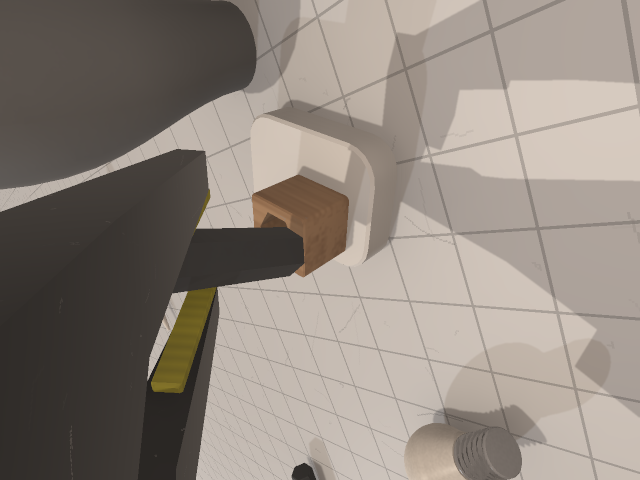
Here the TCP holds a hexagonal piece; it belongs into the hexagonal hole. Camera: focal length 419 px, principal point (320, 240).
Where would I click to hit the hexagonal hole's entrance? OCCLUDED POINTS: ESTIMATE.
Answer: (277, 236)
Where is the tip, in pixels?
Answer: (289, 251)
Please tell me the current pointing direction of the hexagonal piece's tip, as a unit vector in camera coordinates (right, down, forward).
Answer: [0.64, -0.04, 0.76]
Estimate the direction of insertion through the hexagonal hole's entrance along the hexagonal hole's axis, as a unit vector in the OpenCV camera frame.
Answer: [0.68, -0.40, 0.61]
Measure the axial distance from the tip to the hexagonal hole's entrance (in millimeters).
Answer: 4.6
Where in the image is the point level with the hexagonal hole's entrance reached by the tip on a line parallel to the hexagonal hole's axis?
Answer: (303, 243)
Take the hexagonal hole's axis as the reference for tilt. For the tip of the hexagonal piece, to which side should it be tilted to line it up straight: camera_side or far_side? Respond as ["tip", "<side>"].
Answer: ["tip", "camera_side"]
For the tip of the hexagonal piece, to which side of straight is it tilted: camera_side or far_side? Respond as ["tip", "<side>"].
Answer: ["tip", "far_side"]
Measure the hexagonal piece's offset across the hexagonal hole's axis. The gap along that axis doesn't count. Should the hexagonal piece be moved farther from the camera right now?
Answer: Yes
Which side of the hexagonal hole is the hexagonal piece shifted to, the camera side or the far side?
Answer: The camera side, 8.5 mm.
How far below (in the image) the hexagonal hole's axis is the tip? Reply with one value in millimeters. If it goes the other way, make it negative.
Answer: +4.6
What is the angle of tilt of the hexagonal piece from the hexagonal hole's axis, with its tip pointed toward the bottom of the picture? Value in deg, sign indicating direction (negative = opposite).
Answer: +18
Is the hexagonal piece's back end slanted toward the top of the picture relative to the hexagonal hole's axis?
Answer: Yes
